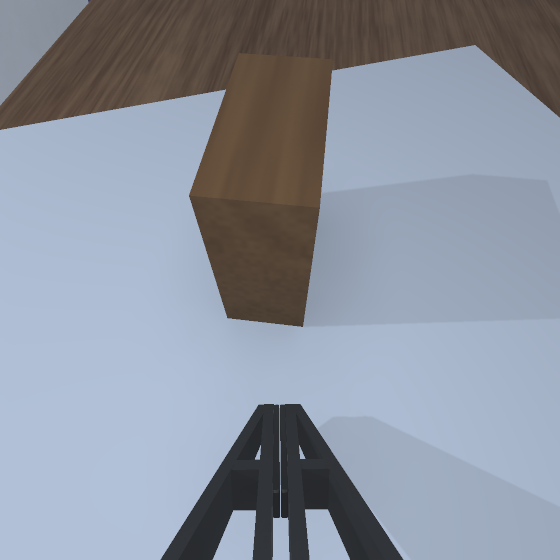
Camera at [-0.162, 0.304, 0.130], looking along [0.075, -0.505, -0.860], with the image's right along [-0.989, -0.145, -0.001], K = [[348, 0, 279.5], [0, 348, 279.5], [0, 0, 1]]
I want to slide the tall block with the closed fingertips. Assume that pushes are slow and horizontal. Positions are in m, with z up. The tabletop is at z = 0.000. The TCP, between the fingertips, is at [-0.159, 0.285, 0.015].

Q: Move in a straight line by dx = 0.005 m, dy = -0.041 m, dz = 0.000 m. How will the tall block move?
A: It slides along with almost no turn.

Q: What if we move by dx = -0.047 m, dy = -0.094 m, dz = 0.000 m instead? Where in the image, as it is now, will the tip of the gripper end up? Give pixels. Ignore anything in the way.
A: [416, 207]

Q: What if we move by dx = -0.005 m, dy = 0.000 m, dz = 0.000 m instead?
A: [295, 417]
